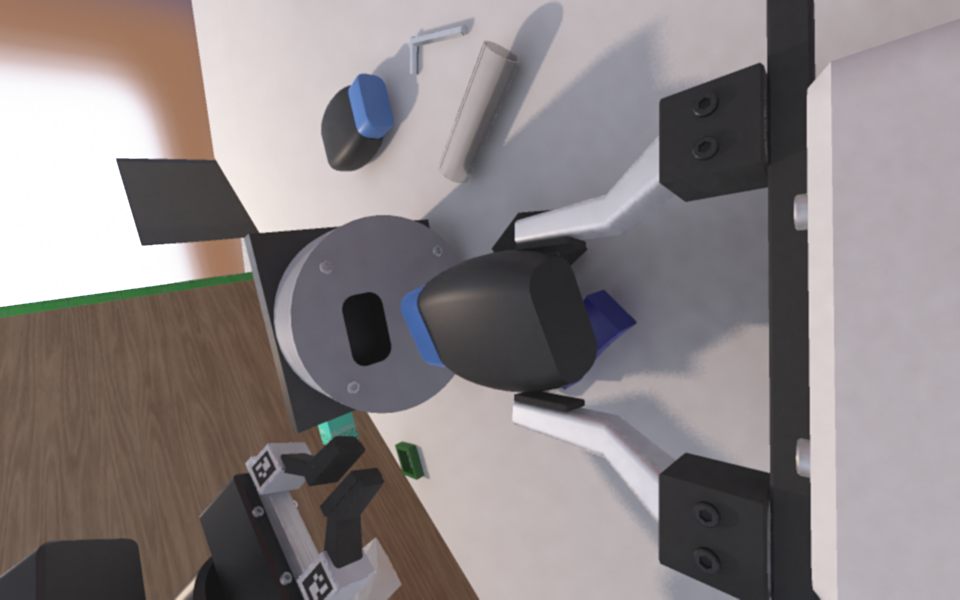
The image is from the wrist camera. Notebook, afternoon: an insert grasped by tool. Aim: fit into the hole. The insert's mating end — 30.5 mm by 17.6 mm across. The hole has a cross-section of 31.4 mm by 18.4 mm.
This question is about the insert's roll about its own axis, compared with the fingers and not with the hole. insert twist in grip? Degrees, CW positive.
-26°

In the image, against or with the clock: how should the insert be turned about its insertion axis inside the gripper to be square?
with the clock

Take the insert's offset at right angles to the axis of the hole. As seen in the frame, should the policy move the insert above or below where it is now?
Below

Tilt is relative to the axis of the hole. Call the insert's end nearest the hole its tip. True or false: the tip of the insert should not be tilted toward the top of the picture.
False

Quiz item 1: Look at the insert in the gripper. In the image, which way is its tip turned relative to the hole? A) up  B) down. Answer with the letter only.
B

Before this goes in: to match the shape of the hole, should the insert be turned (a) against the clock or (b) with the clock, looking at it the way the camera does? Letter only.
b

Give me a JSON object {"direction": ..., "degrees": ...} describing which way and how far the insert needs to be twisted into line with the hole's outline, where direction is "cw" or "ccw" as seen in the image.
{"direction": "cw", "degrees": 13}

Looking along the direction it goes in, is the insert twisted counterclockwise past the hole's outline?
Yes.

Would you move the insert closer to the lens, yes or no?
Yes

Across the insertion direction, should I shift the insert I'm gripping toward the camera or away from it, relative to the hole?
I should shift it toward the camera.

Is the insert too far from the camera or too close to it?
Too far from the camera, by 12 mm.
